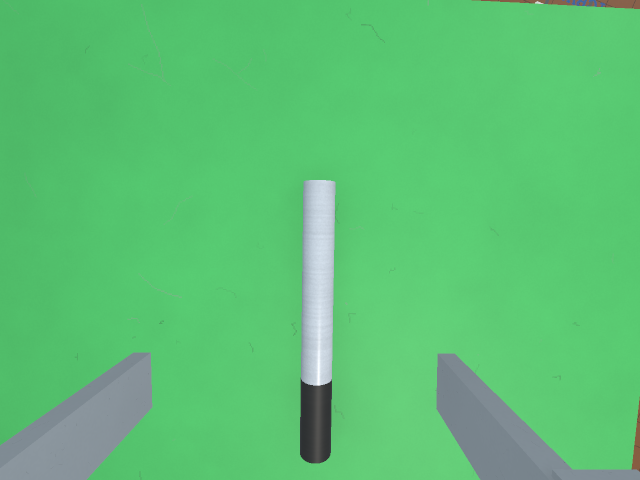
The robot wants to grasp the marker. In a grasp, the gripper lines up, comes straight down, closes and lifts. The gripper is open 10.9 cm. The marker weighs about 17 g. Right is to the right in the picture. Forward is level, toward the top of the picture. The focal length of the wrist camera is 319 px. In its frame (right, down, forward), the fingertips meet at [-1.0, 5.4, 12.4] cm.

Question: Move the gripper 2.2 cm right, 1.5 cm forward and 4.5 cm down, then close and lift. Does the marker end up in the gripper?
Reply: Yes

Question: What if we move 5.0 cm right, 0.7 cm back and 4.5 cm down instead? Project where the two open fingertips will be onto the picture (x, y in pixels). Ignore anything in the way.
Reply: [293, 349] and [499, 350]

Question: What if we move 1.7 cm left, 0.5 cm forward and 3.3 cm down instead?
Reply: [154, 335] and [376, 336]

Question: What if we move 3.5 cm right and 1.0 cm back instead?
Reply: [245, 404] and [526, 405]

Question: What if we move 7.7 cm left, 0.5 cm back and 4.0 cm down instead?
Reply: [46, 348] and [258, 349]

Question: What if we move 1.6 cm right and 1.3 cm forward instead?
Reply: [193, 345] and [476, 347]

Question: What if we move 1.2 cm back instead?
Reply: [154, 407] and [434, 408]
